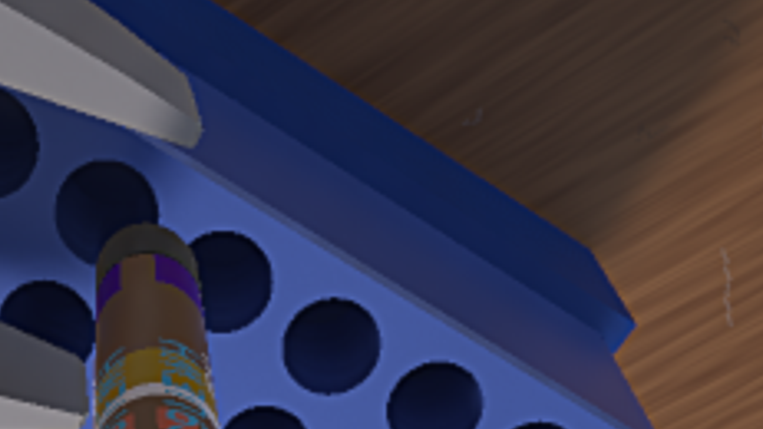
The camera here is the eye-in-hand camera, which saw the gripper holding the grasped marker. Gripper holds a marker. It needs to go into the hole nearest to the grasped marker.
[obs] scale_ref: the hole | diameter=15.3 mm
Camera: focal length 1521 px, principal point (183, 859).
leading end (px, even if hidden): (146, 273)
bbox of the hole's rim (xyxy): [54, 159, 158, 267]
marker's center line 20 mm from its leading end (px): (150, 329)
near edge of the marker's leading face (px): (150, 229)
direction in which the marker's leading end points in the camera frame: [-0.04, -0.64, 0.77]
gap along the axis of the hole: 26 mm
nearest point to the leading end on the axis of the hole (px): (99, 275)
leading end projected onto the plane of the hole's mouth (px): (149, 212)
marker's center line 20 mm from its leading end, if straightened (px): (143, 329)
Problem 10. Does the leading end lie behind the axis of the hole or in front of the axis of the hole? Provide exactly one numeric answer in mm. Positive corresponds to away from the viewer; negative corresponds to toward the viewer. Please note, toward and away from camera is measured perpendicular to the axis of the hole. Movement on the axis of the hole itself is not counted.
-1
